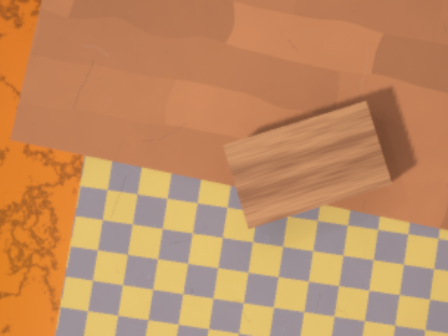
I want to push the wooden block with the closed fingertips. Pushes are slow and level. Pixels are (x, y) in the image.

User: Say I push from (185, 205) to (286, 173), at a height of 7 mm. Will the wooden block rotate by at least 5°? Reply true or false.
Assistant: false
